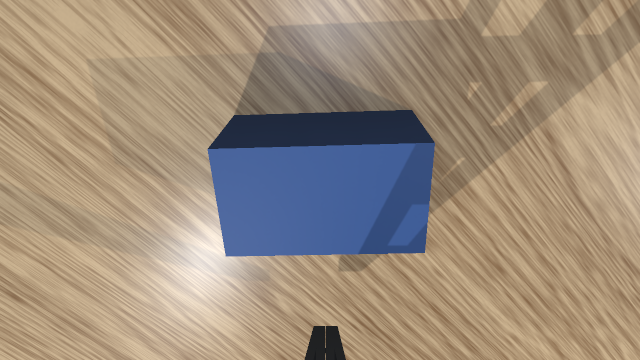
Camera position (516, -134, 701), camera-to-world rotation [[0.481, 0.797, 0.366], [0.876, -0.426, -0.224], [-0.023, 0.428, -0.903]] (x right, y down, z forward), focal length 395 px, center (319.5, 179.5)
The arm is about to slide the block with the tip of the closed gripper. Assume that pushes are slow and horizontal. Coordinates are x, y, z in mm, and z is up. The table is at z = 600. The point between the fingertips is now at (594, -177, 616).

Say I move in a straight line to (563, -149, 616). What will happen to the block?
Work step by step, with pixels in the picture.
The push goes from (325, 331) to (364, 209).
In the picture, it goes mostly up.
The center of mass is at (323, 179). Projected to the push's height, it's at (323, 185).
The push's line passes right of the center of mass.
Pushing up, right of the center of mass, turns it counterclockwise.
Answer: It slides, and turns counterclockwise by about 15° (seen from above).
